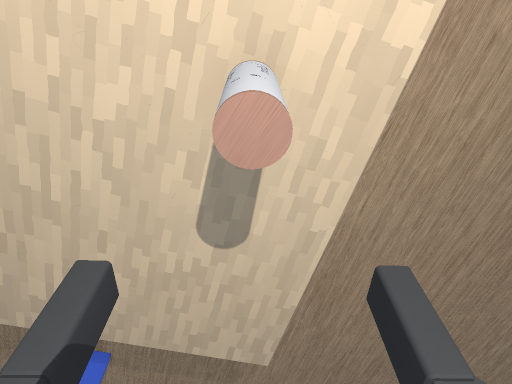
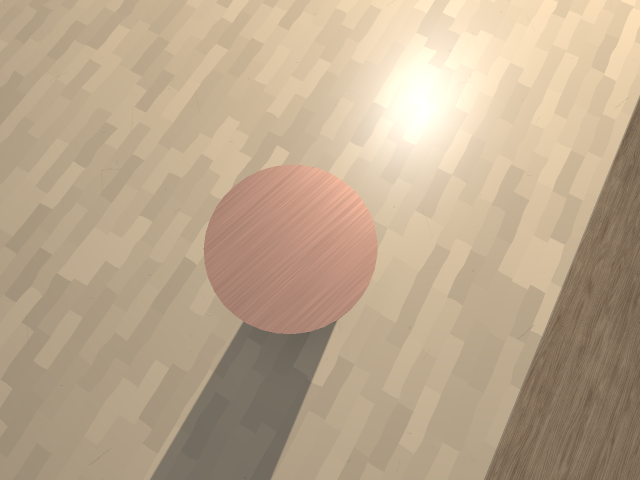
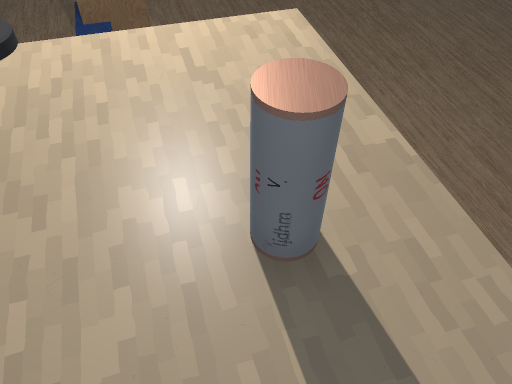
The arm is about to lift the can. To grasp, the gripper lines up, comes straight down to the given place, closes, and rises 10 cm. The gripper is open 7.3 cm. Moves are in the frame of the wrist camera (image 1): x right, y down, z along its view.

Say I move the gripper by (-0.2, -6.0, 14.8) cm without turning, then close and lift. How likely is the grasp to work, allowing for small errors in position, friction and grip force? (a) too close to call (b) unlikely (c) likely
a
